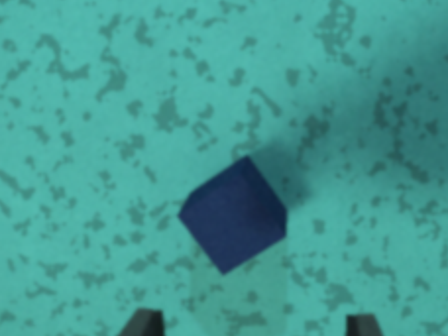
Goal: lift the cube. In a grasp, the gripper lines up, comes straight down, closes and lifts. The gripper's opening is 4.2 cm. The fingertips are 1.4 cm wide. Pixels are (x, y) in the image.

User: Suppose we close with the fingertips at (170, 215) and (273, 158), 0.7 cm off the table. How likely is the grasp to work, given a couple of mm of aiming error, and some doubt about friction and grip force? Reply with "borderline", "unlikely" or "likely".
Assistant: likely
